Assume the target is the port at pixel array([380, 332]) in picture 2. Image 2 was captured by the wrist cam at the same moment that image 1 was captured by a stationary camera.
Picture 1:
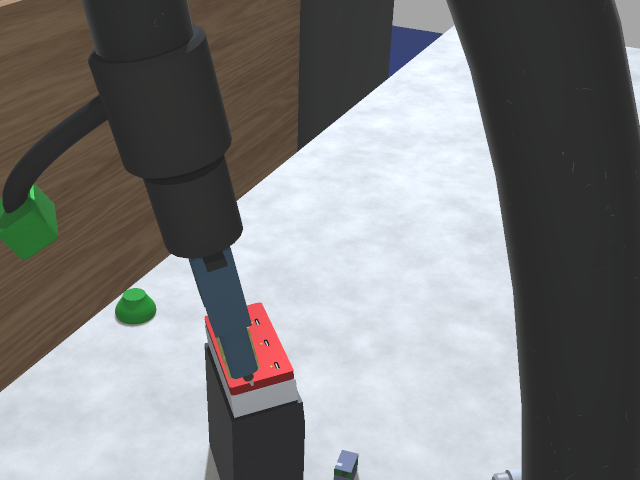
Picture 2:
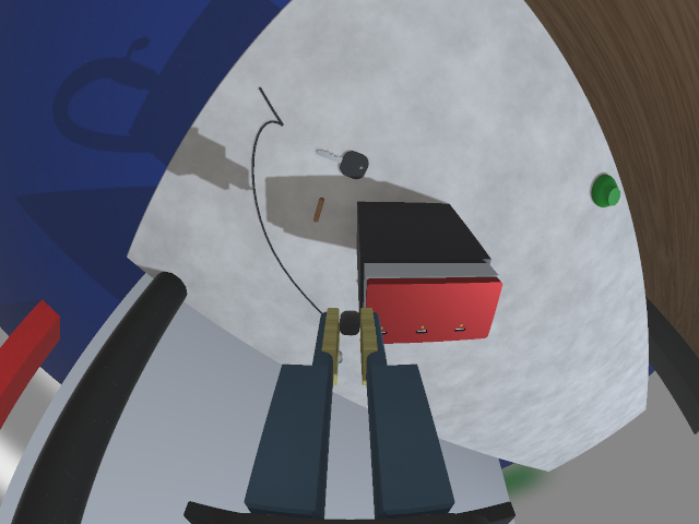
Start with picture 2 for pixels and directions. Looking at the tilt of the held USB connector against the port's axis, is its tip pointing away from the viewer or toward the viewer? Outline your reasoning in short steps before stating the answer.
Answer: If it were straight, the held USB connector would be seen about 35° from end-on
It's seen about 21° from end-on
Its back end leans 35 - 21 = 14° toward the viewer, so its tip points away from the viewer
Final answer: Away
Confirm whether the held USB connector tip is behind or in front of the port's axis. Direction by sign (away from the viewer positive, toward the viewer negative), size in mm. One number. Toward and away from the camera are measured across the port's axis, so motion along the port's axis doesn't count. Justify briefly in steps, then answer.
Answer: Picture 2: tip at (350, 312), port at (380, 332)
Picture 1: tip at (251, 382), port at (276, 365)
Let g be the gap along the axis, d the offset away from picture 2's camera, and s the offset to the right in picture 2
s ≈ -19.2 mm
In picture 2 it looks -15.3 mm out along the axis: 0.64 g + 0.77 d + 0.05 s = -15.3
In picture 1 it looks -19.9 mm across the axis (right is positive): 0.96 d - 0.28 s = -19.9
Solving: g = 9.3 mm, d = -26.3 mm
Final answer: -26.3
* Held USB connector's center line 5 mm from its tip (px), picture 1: (249, 377)
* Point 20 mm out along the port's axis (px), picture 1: (274, 345)
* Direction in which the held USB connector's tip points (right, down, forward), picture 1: [0.29, 0.75, 0.59]
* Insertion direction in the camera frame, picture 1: [0.07, 0.84, 0.53]
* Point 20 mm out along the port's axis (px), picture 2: (383, 351)
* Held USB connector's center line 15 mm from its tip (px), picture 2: (350, 321)
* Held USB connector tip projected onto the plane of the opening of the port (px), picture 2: (350, 304)
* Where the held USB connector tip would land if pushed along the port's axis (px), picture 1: (253, 391)
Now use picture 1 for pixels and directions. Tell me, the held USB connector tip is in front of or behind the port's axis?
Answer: In front
